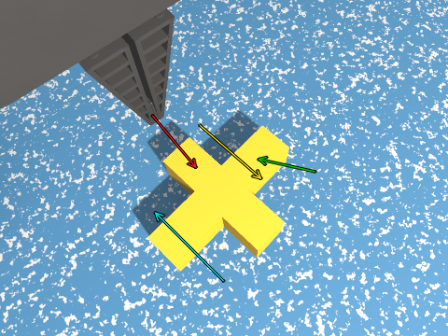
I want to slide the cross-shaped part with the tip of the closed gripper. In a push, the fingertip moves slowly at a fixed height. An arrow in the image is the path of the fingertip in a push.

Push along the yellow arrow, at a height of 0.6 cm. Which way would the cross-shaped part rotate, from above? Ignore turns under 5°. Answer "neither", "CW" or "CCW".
CW
